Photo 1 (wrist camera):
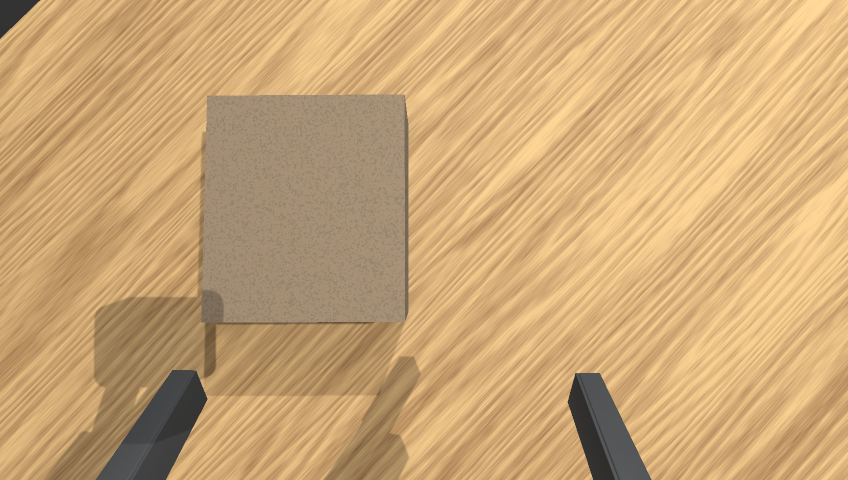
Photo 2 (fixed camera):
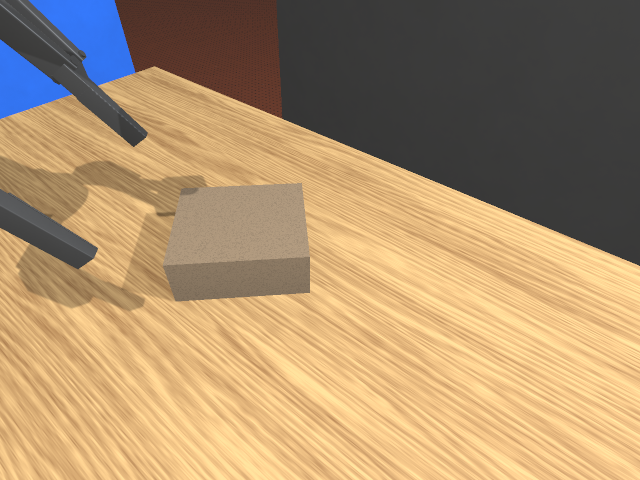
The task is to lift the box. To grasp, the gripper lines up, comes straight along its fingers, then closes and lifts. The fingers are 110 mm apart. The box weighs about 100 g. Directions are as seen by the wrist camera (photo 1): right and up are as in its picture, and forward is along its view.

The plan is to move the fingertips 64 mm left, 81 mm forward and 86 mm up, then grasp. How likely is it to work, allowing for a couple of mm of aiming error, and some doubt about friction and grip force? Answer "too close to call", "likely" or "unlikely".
unlikely

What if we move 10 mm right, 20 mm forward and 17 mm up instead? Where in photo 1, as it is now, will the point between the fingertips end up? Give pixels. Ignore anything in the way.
(419, 315)

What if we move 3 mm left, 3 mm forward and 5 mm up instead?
(377, 366)

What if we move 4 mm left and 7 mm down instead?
(372, 410)

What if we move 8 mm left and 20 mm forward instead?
(369, 366)

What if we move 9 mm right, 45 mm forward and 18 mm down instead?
(417, 391)

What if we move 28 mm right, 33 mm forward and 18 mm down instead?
(469, 404)

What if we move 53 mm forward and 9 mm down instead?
(397, 365)
